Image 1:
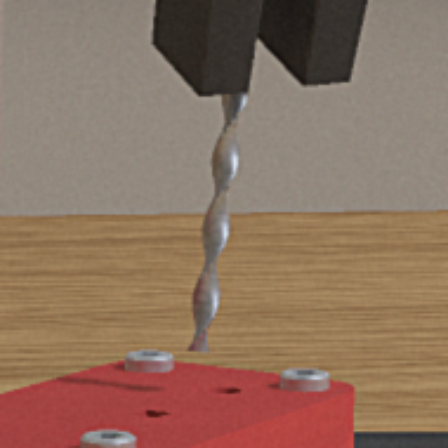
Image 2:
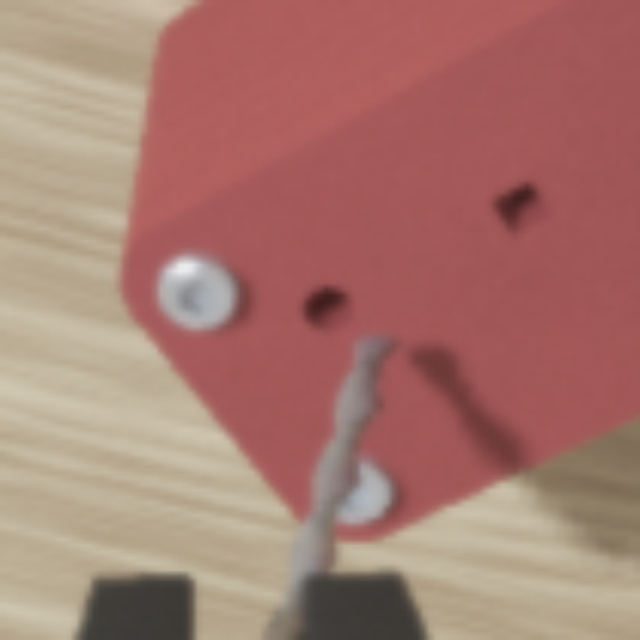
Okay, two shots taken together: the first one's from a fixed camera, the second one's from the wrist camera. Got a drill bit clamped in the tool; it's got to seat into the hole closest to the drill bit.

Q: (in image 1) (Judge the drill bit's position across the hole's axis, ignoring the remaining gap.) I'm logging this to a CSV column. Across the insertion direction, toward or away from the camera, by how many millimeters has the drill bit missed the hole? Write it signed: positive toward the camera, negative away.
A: 1.9

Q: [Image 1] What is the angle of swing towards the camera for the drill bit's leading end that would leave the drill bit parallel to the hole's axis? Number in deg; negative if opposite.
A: -7

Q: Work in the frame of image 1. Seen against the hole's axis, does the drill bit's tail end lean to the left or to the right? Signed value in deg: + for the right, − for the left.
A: 7

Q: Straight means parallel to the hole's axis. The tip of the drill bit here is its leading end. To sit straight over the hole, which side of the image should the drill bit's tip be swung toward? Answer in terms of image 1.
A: Right
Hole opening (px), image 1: [225, 390]
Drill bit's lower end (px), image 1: [198, 351]
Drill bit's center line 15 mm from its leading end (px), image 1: [217, 214]
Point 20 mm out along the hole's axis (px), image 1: [228, 208]
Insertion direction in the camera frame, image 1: [-0.03, 0.99, 0.13]
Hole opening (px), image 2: [328, 309]
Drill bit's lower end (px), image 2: [378, 343]
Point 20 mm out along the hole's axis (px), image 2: [319, 485]
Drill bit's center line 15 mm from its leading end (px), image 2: [335, 485]
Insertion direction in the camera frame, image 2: [0.05, -0.64, 0.77]
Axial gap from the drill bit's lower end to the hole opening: 4.6 mm
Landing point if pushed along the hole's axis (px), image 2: [379, 305]
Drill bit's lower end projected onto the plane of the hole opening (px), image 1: [197, 393]

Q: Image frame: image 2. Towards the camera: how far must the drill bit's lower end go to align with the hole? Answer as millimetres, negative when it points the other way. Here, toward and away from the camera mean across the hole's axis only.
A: -0.4
